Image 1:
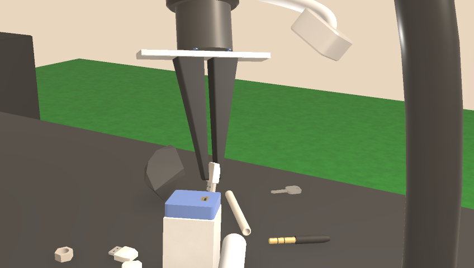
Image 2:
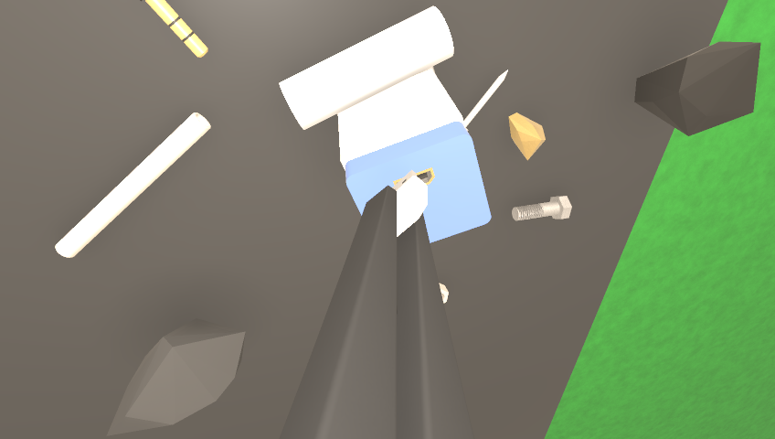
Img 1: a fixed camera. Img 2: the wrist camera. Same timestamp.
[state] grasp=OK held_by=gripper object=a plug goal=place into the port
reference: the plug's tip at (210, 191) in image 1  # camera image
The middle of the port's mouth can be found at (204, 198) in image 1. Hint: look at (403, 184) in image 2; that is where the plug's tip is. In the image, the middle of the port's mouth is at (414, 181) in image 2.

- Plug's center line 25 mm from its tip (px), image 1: (213, 165)
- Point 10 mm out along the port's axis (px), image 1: (205, 188)
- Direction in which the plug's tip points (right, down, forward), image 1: [-0.14, 0.99, 0.00]
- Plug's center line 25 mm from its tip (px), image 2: (400, 220)
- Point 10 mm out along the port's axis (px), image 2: (419, 194)
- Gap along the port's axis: 6.5 mm
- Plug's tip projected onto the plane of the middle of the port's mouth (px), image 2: (401, 175)
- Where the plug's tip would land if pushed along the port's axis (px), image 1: (210, 197)
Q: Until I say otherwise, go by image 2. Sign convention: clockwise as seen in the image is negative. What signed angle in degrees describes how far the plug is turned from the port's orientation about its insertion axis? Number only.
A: 29
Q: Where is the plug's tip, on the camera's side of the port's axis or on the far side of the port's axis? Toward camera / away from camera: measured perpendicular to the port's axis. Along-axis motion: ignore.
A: Camera's side
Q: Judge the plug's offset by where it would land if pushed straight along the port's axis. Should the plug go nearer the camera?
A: No
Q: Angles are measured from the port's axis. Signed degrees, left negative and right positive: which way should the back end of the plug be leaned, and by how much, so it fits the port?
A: +10°
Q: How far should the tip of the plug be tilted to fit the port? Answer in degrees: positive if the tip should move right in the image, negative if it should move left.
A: -10°
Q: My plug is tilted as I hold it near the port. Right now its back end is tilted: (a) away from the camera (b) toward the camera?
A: b
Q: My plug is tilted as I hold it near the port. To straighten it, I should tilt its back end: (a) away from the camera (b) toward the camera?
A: a
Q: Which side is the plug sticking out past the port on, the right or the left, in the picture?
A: left
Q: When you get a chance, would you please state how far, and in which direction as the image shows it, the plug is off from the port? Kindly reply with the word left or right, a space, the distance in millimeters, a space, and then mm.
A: left 4.7 mm
